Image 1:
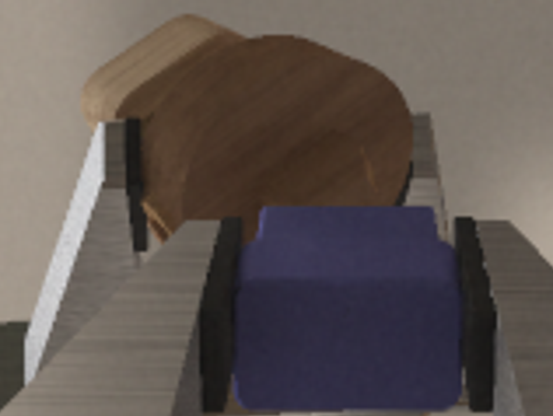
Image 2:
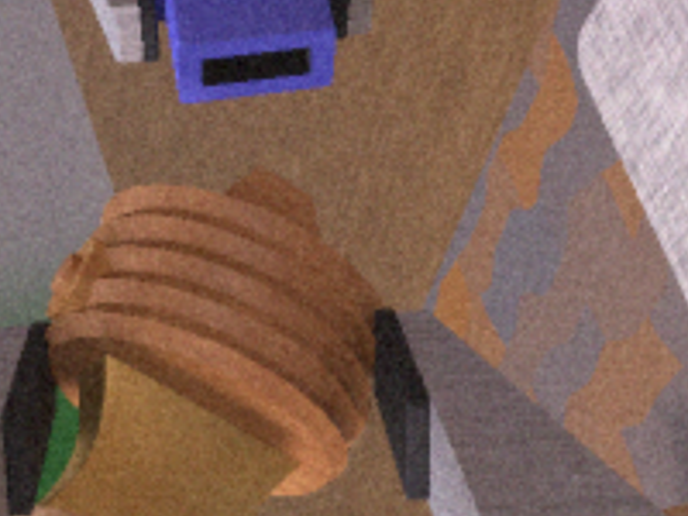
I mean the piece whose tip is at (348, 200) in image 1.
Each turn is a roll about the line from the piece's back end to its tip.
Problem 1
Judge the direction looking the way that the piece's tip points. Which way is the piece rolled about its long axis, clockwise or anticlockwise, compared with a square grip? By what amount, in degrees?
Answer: Clockwise, 29°
